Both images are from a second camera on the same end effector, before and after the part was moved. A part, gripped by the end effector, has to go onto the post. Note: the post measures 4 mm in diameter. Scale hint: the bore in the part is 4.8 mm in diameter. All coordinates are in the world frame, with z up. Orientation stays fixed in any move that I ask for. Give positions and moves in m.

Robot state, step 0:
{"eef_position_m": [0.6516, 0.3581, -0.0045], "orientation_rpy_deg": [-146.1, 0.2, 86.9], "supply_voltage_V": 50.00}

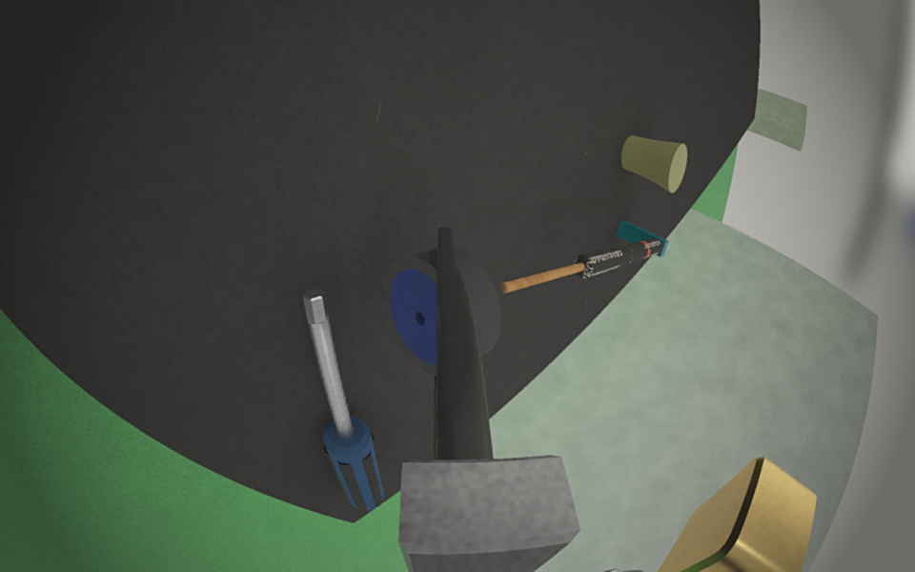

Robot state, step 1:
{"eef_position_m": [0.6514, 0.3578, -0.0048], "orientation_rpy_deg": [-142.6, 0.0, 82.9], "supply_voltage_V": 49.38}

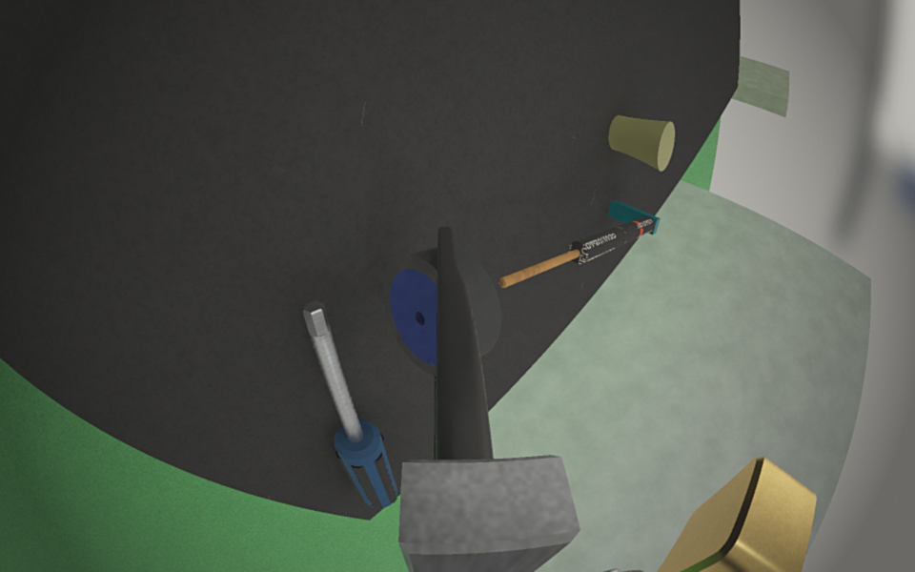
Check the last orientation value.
[-142.6, 0.0, 82.9]
